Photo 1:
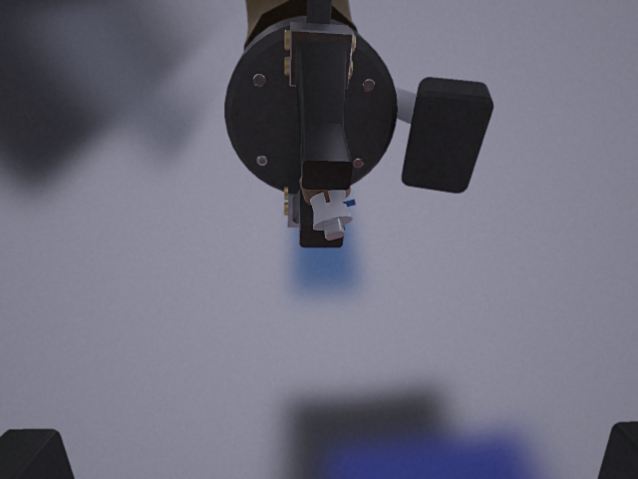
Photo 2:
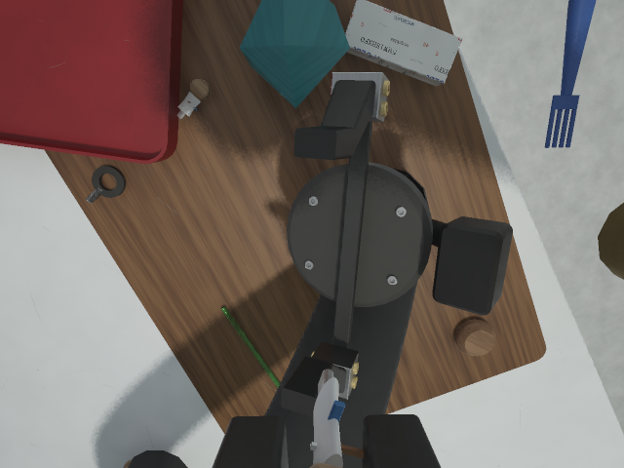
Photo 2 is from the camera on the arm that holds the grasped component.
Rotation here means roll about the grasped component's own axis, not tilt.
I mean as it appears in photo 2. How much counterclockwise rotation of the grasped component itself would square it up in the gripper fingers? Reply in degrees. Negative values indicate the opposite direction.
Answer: 18
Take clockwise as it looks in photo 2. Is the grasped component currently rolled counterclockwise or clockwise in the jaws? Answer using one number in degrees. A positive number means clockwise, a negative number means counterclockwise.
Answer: 18
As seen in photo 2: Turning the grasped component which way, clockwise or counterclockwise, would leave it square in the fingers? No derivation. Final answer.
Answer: counterclockwise
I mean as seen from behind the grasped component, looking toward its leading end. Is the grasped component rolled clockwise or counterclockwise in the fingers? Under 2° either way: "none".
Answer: clockwise
